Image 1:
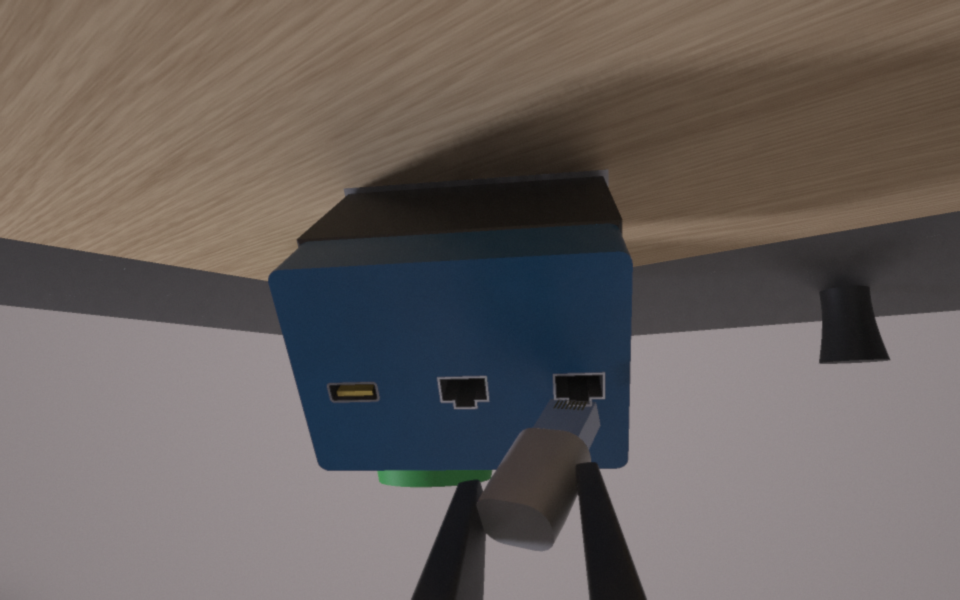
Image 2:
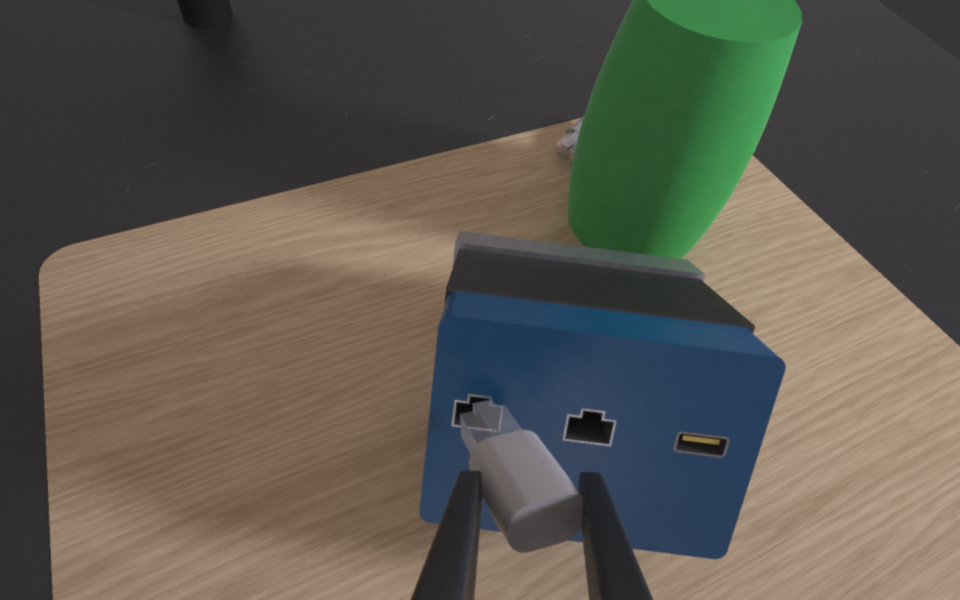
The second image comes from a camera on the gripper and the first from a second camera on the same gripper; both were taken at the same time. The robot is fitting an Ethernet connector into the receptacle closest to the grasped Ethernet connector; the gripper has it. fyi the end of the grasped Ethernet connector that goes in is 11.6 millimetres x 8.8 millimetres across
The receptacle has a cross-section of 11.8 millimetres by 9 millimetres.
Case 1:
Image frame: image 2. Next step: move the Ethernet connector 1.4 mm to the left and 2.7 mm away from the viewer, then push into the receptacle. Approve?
No. Tilt the Ethernet connector's tail end 21 deg to the left, pivoting on its tip. Twist it 9 deg clockwise, as seen from its tail end. Then make that move, and guide it straight in.
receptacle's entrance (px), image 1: (579, 386)
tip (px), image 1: (575, 411)
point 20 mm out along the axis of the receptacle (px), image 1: (584, 437)
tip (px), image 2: (482, 420)
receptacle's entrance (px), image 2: (477, 416)
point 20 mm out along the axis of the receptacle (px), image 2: (473, 460)
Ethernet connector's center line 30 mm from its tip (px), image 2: (531, 497)
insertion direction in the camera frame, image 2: [0.04, -0.31, 0.95]
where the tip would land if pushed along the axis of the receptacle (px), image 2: (483, 407)
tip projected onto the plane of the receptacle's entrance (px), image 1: (573, 395)
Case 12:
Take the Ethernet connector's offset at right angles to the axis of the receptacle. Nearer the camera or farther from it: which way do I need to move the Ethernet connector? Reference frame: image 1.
Nearer the camera.
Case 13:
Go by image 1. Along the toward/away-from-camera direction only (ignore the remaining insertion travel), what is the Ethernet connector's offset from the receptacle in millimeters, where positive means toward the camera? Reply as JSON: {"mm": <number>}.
{"mm": -2.7}
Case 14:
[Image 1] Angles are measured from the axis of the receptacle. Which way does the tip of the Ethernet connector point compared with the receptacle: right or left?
Right
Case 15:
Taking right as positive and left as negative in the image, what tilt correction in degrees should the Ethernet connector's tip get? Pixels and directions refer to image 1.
-21°
